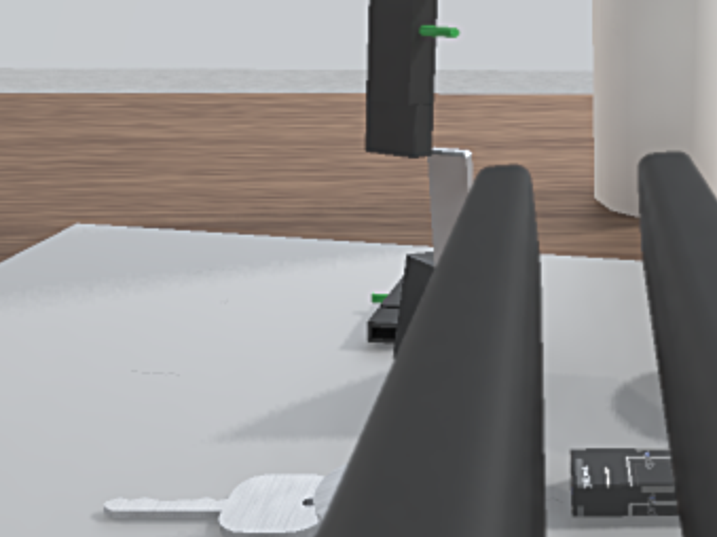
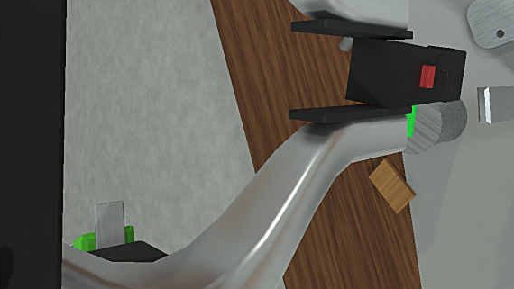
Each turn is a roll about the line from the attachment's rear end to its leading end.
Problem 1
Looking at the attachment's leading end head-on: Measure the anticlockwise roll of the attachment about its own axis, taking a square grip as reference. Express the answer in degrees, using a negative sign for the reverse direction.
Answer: 8
